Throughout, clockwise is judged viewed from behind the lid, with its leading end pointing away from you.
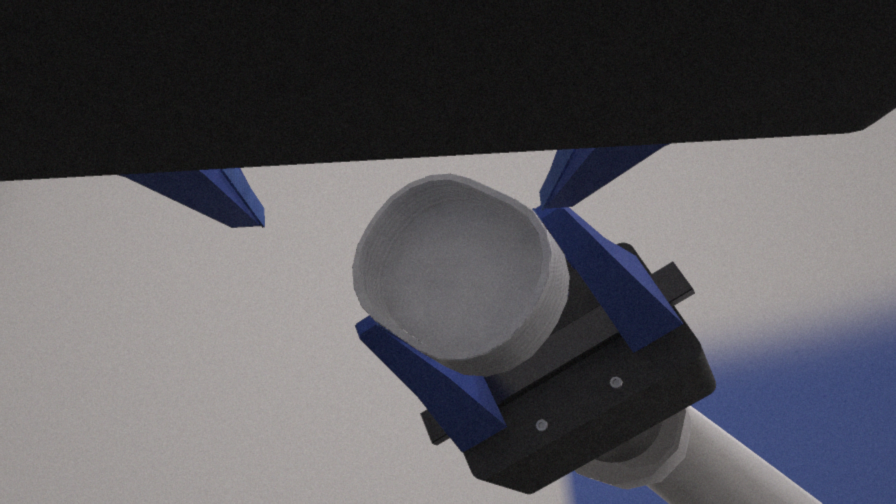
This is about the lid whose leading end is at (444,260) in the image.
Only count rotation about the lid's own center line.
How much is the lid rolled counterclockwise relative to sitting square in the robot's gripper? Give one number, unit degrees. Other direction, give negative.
-28.7
